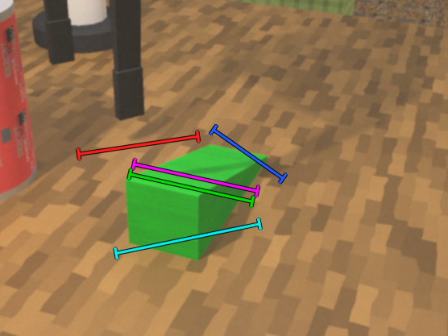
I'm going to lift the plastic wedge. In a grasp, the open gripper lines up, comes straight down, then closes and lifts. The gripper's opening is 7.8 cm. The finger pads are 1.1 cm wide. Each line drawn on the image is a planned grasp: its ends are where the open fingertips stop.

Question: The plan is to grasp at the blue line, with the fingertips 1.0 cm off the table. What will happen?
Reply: It slips out as the fingers close.
